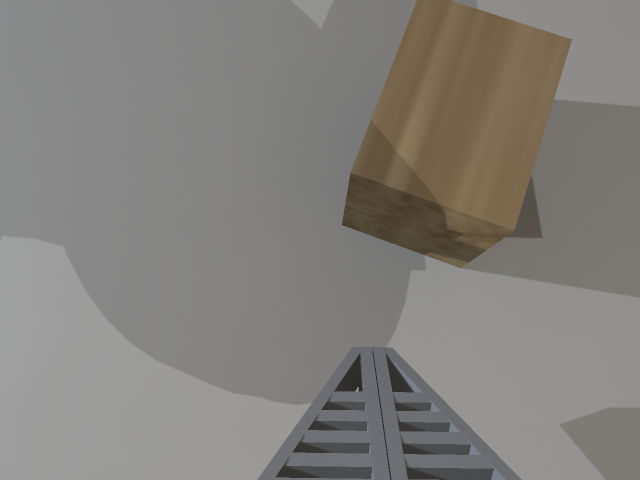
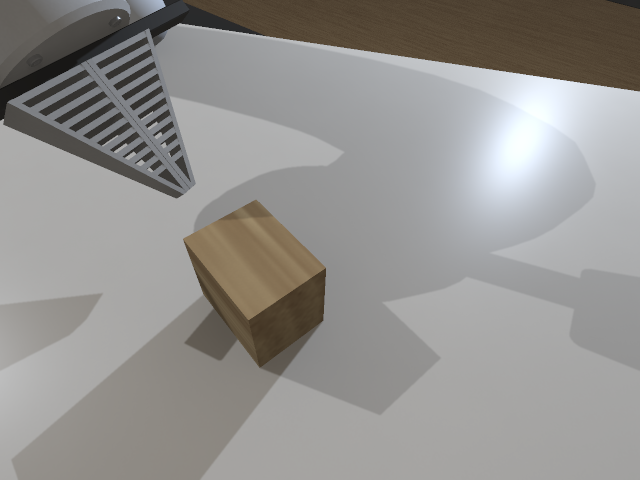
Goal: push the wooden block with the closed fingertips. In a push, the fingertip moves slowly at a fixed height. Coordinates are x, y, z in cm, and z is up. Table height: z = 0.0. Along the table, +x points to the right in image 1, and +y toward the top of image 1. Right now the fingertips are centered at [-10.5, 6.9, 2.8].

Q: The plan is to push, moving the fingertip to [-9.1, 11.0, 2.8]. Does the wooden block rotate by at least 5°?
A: No

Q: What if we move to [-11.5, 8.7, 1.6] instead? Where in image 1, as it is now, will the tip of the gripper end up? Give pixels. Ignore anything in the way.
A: [320, 277]

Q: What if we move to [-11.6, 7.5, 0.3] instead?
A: [314, 335]
